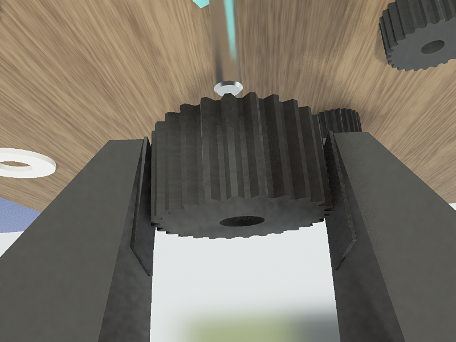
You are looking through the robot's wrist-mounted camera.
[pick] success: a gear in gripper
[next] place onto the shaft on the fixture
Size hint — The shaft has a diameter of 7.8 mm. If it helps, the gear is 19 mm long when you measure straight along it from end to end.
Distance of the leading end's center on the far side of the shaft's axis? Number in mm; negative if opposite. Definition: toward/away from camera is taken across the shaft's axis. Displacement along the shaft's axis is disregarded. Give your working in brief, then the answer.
Leading end at x=235, y=137, shaft at x=228, y=91
Gap along the axis ≈ 18.5 mm
Pushed straight on, it lands at x=230, y=66
Its miss has a component of 24.1 px towards the camera
Scale that way ≈ 2.12 px/mm
Offset = 24.1 / 2.12 = 11.4 mm
So: -11.4
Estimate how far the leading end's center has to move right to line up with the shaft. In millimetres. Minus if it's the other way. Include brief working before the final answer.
Leading end at x=235, y=137, shaft at x=228, y=91
Gap along the axis ≈ 18.5 mm
Pushed straight on, it lands at x=230, y=66
Its miss has a component of 3.7 px right
Scale that way ≈ 3.93 px/mm
Offset = 3.7 / 3.93 = 0.9 mm
So: -0.9
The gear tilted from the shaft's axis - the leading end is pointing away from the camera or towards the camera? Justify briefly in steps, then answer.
If it were straight, the gear would be seen about 67° from end-on
It's seen about 65° from end-on
Its rear end leans 67 - 65 = 2° towards the camera, so its leading end points away from the camera
So: Away
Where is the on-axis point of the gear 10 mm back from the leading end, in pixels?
x=238, y=179
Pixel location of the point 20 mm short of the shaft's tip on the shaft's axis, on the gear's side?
x=233, y=160
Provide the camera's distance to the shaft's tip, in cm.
10.5 cm
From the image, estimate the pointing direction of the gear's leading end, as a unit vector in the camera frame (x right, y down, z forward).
[-0.06, -0.93, 0.35]
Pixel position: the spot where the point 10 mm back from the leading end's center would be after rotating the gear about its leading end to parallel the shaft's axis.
x=238, y=179
